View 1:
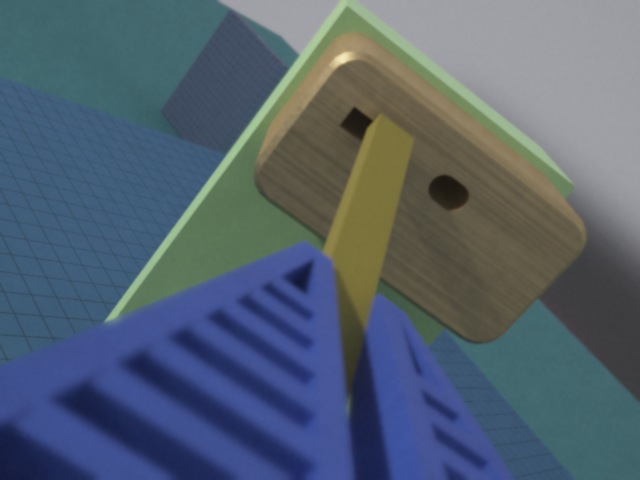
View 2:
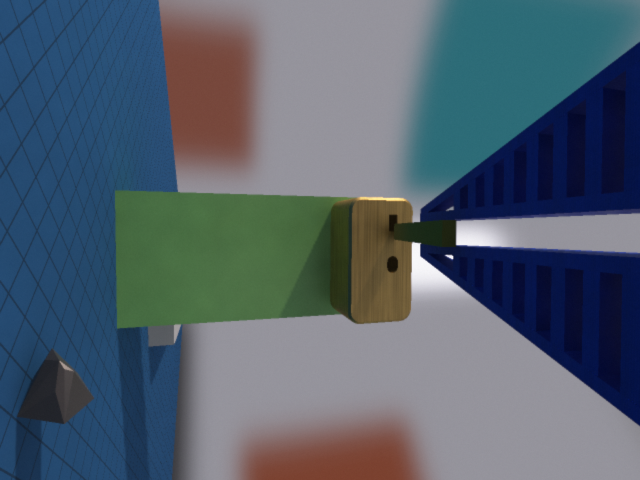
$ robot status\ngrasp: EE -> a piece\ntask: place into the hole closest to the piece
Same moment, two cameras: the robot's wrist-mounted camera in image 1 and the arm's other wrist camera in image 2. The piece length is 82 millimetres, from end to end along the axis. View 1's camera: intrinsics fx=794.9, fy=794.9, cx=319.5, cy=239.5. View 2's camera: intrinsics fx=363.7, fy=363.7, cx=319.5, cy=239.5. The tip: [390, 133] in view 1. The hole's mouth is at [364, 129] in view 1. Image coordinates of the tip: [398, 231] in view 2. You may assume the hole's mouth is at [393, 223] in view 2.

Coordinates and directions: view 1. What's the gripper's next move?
Swing the piece's back end 10.5 degrees to the right and 13.0 degrees toward the top of the picture, pivoting on its tip. Move the piece 5 mm to the left and 1 mm toward the top of the picture. Then slide it straight in.
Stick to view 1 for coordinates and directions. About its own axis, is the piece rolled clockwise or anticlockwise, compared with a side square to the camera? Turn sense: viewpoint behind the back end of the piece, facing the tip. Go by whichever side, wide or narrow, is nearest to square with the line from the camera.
Clockwise
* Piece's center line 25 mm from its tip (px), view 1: [371, 196]
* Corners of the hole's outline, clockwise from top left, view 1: [354, 106], [389, 132], [374, 151], [339, 125]
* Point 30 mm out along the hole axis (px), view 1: [368, 171]
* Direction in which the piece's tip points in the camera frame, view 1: [0.21, -0.56, 0.80]
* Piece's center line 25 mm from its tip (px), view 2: [408, 232]
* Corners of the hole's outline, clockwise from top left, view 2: [389, 214], [397, 214], [397, 231], [388, 231]
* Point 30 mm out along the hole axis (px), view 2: [423, 222]
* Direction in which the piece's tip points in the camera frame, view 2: [0.02, -0.03, 1.00]
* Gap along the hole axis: 1 mm
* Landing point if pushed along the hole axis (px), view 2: [397, 231]
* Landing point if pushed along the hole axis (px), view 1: [390, 132]
